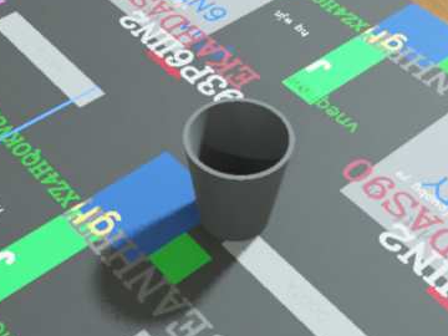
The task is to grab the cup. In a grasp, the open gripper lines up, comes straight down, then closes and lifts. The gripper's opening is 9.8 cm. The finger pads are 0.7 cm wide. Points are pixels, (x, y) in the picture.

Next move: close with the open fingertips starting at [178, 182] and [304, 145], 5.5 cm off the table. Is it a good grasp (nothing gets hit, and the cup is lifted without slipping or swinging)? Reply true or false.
true
